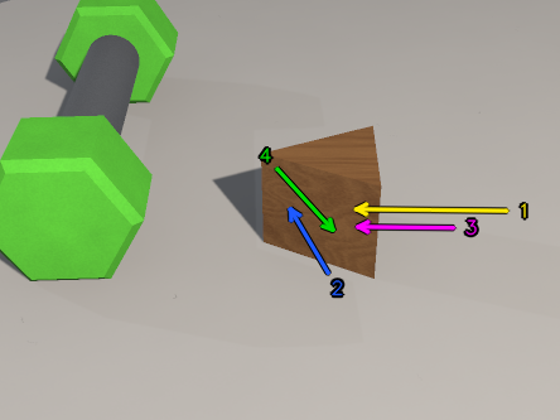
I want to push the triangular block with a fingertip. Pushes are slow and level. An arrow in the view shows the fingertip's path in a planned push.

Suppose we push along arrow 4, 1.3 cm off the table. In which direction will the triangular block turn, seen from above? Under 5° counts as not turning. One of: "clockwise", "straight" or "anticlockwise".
anticlockwise
